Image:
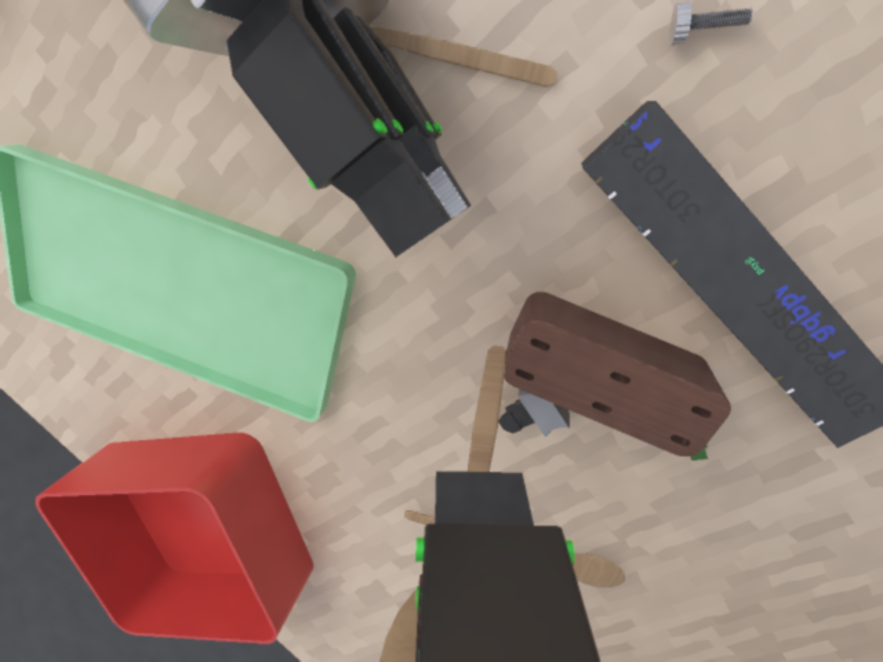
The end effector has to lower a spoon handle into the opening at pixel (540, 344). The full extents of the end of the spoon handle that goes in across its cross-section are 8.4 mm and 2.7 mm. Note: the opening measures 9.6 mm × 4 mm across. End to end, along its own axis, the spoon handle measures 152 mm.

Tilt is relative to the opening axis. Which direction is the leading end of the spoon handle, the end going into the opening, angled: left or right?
left
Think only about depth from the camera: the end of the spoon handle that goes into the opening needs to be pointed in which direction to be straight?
Away from the camera
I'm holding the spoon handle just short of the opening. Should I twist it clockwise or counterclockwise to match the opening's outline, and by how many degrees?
Clockwise, 18 degrees.
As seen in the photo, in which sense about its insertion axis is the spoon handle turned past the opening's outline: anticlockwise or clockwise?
anticlockwise
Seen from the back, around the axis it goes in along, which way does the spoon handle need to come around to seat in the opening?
Clockwise
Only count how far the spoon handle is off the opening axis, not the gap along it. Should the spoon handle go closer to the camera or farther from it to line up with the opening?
Farther
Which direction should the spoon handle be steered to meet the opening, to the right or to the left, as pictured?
It should be steered to the right.
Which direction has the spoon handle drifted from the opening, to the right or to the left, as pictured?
It has drifted to the left.
